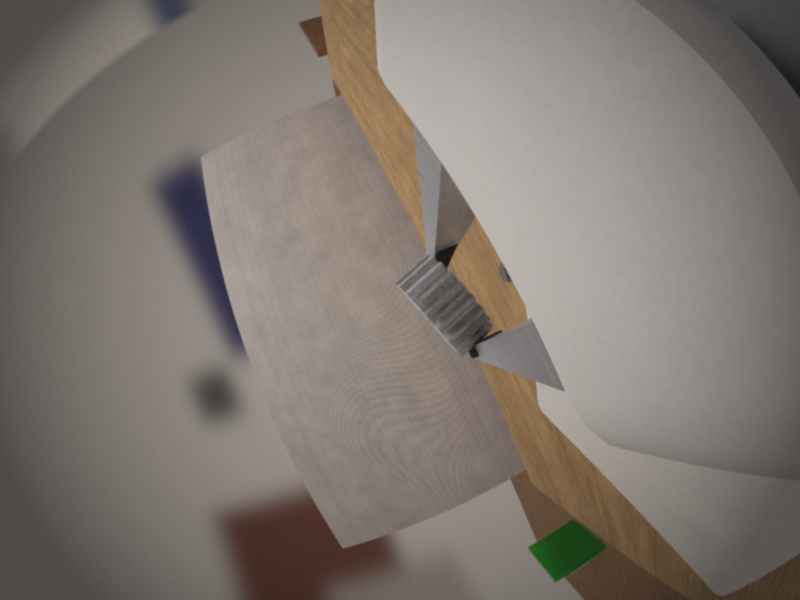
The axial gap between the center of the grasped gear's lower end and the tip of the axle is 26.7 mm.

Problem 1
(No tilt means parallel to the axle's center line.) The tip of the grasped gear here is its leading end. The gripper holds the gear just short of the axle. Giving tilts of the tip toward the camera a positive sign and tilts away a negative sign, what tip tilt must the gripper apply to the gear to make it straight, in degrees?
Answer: -8°
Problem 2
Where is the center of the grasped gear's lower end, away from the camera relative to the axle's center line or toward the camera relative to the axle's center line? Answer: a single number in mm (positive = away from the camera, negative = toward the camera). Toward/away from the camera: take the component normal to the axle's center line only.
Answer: 0.1
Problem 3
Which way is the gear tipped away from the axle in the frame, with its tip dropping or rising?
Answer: rising
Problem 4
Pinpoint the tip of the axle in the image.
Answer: [502, 274]
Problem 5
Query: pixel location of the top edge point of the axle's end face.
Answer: [499, 267]
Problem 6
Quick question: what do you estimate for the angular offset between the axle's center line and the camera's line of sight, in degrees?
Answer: 65°
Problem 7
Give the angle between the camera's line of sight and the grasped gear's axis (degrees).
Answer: 81°
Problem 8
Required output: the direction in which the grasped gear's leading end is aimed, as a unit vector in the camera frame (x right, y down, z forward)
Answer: [0.75, -0.66, 0.00]
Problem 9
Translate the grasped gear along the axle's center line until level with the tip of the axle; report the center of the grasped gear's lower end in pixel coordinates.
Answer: [501, 272]
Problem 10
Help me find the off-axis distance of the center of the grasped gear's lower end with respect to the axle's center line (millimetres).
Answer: 0.9 mm
